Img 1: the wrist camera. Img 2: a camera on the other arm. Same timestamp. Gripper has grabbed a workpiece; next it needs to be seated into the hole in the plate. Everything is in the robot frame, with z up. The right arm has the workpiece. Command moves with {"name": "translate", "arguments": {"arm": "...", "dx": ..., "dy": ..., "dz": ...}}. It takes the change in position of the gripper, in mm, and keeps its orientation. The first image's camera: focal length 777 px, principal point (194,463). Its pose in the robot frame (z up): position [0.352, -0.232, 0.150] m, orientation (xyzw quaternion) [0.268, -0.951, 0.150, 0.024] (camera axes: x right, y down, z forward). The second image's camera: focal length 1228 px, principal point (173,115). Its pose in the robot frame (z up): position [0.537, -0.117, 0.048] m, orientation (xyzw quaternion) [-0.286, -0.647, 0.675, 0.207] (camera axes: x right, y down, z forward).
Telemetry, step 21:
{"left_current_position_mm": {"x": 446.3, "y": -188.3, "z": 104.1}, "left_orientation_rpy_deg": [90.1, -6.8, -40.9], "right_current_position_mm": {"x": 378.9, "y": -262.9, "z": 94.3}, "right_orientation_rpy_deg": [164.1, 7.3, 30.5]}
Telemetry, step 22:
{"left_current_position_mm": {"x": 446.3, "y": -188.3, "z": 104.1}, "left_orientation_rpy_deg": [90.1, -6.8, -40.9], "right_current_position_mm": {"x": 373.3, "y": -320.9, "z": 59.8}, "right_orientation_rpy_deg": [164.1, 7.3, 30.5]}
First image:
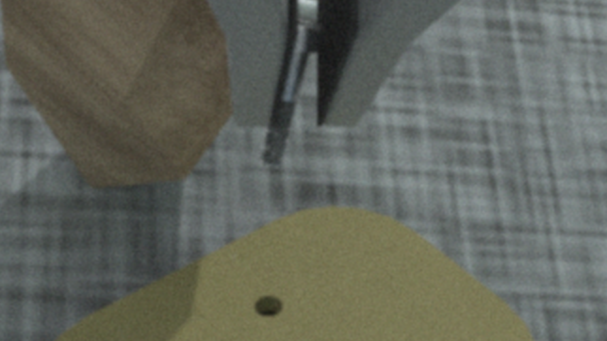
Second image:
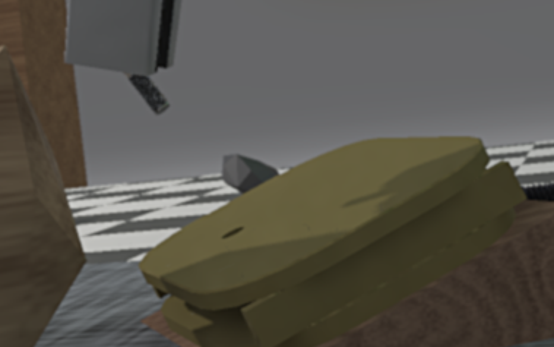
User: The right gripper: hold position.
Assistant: {"name": "translate", "arguments": {"arm": "right", "dx": 0.0, "dy": 0.0, "dz": 0.0}}
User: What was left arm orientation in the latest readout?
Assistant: [90.1, -6.8, -40.9]
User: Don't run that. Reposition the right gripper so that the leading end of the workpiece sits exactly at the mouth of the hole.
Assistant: {"name": "translate", "arguments": {"arm": "right", "dx": -10.0, "dy": 6.2, "dz": -27.4}}
